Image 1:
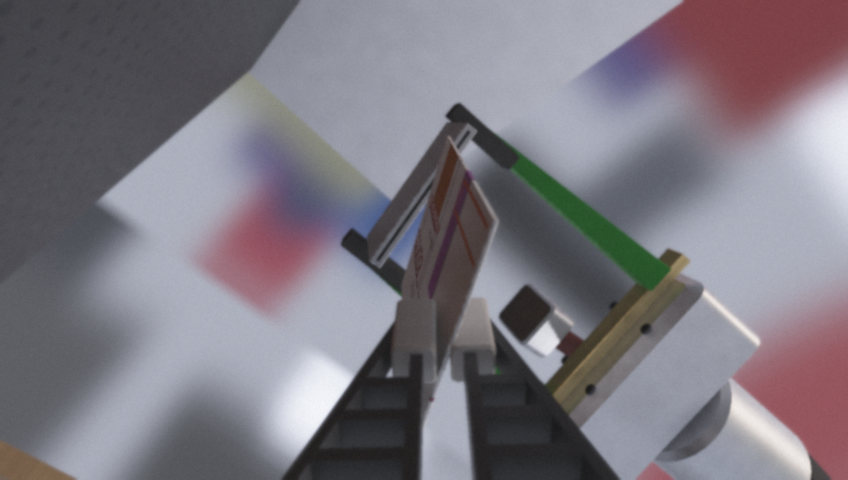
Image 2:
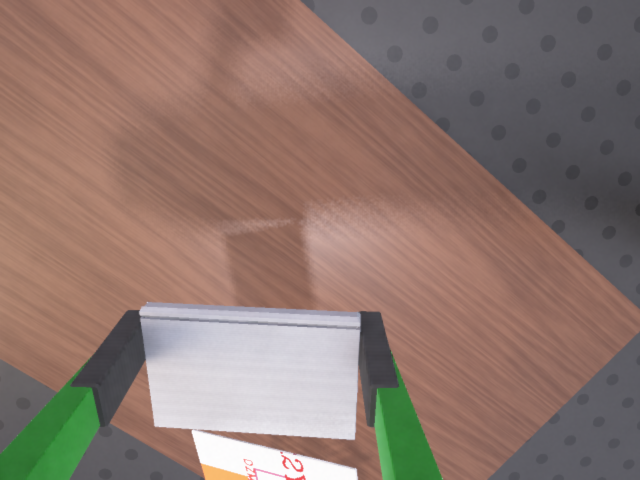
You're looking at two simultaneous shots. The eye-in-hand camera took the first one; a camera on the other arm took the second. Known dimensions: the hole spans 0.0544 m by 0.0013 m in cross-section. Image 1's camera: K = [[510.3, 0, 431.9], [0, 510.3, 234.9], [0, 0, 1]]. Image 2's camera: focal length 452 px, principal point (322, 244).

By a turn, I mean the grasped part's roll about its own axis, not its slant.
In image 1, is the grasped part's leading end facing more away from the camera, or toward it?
away

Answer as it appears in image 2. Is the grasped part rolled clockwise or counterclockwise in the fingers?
counterclockwise

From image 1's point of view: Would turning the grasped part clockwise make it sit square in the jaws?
no

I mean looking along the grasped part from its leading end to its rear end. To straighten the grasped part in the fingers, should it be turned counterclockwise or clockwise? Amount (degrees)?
clockwise, 19 degrees

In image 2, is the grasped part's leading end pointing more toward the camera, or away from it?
toward
